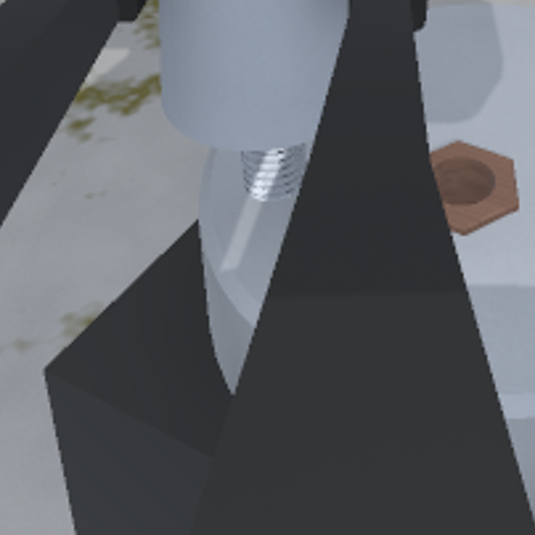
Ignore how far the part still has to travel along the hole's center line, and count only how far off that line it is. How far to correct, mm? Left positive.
-30 mm
